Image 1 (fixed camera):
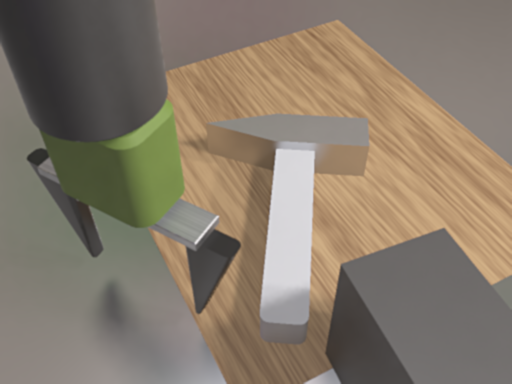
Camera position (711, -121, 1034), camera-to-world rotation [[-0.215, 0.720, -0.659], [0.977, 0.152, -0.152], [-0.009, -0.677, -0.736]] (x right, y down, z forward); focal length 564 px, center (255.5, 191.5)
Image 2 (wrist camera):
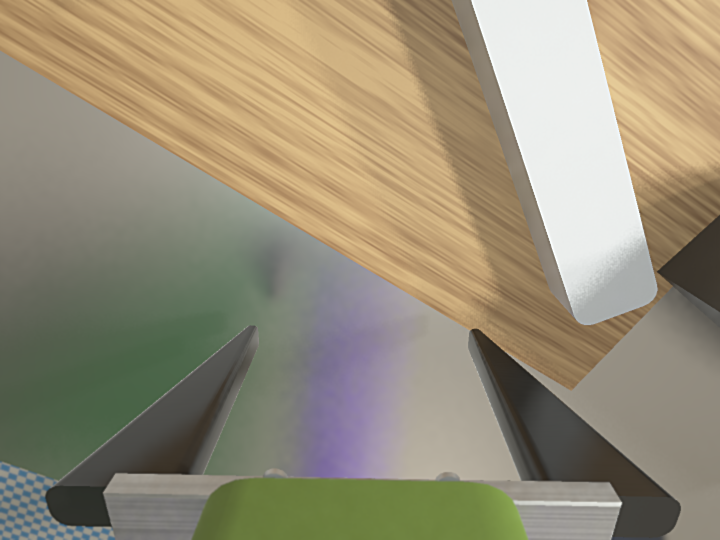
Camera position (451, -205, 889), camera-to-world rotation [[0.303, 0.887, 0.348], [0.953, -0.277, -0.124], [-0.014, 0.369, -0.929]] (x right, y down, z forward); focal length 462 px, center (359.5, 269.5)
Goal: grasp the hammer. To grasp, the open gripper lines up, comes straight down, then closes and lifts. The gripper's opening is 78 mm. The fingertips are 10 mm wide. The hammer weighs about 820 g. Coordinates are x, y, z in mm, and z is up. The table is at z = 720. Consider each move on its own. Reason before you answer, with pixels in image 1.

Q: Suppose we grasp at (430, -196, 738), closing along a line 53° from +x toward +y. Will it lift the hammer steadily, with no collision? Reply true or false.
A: Open fingertips: (210, 146) and (278, 203)
Their height above the table: 18 mm
Way in: a finger hits the hammer at (283, 195).
Answer: false

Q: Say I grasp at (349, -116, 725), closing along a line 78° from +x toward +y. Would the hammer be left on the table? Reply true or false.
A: Open fingertips: (316, 117) and (407, 142)
Their height above the table: 5 mm
Way in: clear.
Between the pads: nothing. They close 11 mm to the side of it.
Answer: true
